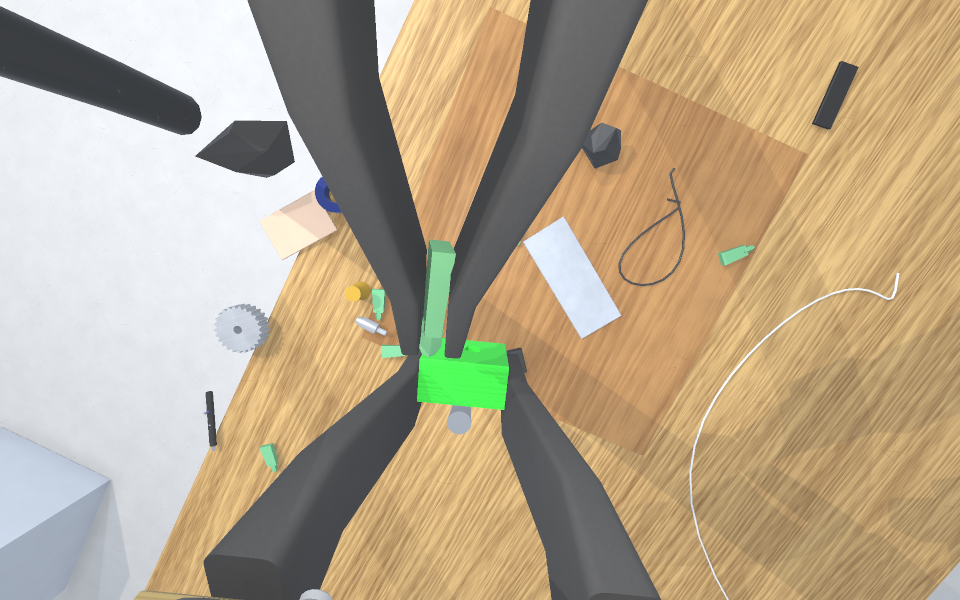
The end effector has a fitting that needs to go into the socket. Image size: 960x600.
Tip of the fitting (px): (428,353)
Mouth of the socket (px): (474,349)
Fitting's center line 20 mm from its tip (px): (436,291)
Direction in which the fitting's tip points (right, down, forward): [-0.16, 0.92, 0.36]
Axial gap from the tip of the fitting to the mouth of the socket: 7 mm
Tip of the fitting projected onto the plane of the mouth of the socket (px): (426,376)
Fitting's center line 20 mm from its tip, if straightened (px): (432,288)
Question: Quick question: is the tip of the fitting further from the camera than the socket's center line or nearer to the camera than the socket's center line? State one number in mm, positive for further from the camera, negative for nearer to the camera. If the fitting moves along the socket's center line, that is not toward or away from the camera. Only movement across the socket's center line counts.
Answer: -29
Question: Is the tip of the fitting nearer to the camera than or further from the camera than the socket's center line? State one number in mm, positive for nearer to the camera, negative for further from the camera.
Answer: +29
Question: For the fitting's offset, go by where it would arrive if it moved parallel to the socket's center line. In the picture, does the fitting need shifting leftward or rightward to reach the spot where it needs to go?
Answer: It needs shifting rightward.
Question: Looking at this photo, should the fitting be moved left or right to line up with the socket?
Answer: It should be moved right.
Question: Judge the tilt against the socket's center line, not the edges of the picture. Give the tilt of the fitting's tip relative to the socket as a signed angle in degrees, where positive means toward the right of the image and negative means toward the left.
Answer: -3.4°
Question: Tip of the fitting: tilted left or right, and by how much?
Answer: Left by 3.4°
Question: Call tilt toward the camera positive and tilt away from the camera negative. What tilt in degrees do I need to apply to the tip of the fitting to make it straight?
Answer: +9.4°
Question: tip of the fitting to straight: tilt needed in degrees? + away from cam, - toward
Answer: -9.4°
